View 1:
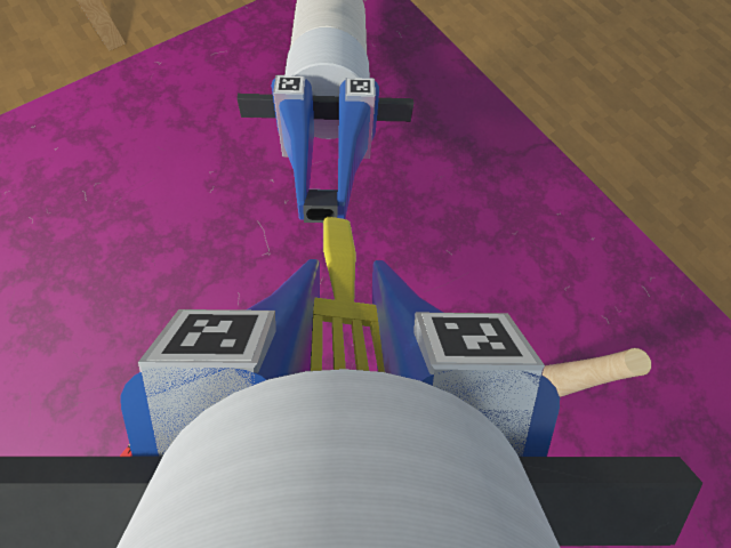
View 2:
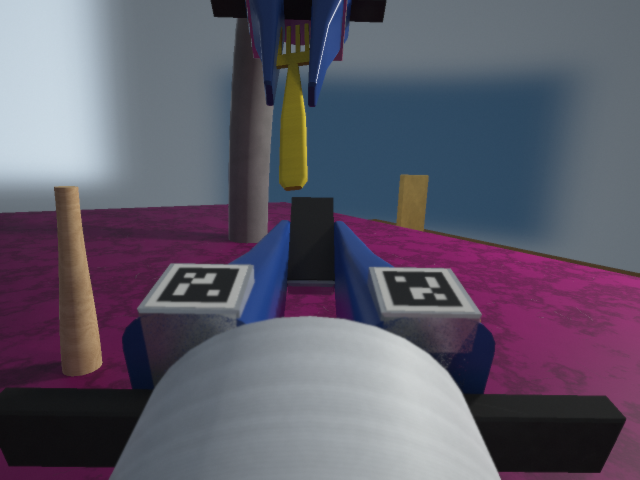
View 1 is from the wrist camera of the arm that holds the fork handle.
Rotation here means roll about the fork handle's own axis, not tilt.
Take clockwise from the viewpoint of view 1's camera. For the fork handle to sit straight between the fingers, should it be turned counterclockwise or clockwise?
counterclockwise
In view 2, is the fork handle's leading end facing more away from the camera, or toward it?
toward
